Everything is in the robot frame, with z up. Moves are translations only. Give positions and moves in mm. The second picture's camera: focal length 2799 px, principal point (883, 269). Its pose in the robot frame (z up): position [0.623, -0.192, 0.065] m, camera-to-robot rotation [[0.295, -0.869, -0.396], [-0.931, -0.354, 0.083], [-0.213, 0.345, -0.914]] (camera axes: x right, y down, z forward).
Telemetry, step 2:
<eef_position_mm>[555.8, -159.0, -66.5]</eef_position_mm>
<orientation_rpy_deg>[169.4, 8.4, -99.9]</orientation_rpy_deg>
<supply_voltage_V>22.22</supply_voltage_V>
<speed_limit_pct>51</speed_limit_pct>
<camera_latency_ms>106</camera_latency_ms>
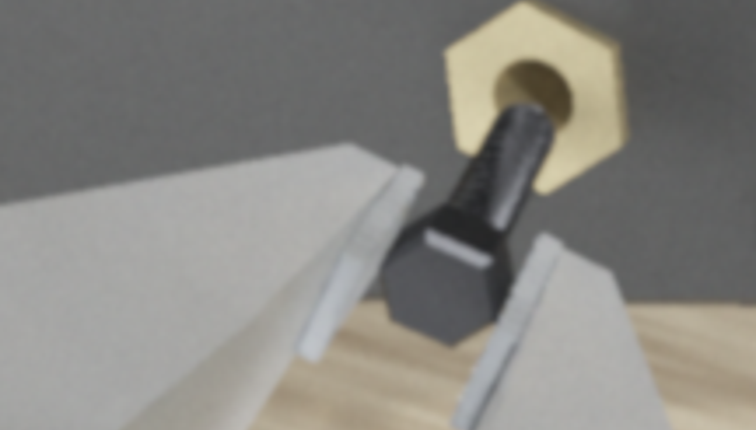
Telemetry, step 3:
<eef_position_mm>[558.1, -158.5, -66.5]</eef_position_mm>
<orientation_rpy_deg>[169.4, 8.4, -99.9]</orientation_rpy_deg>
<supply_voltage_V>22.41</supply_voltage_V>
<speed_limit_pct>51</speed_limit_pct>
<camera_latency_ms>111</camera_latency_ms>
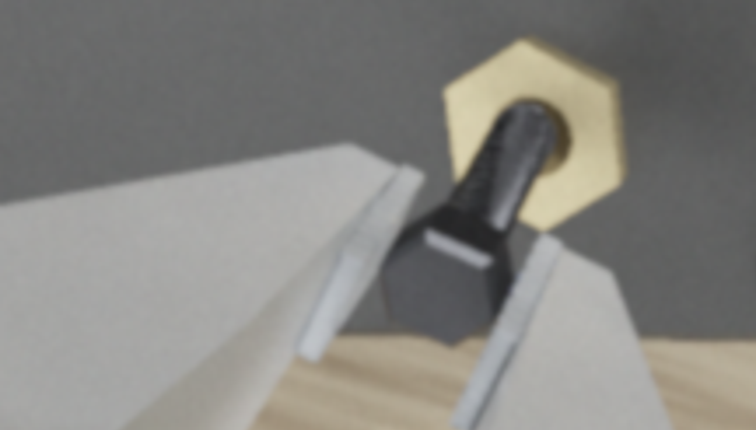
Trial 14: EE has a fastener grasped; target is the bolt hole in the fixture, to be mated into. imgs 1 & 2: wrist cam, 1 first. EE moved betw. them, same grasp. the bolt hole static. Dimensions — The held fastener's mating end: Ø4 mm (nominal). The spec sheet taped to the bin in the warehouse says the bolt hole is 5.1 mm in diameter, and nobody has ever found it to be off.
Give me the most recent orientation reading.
[169.4, 8.4, -99.9]
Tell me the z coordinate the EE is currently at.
-66.5 mm
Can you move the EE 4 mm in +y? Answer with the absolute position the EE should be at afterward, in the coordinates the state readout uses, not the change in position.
[558.1, -154.5, -66.5]
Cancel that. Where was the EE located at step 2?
[555.8, -159.0, -66.5]
